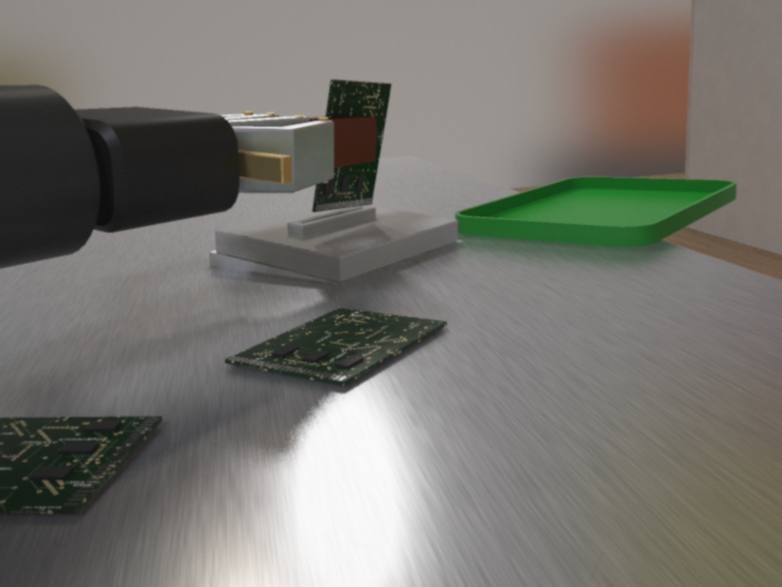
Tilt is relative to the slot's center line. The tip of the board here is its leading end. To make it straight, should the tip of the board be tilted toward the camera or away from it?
The tip should be tilted 2° toward the camera.
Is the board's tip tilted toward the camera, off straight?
No.
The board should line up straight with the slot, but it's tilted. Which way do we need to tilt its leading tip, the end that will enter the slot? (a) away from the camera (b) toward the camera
b
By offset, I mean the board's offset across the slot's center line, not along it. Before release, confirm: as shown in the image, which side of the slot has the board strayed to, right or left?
Right
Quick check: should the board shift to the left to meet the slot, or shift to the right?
It should shift to the left.
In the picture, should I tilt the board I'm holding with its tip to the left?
No
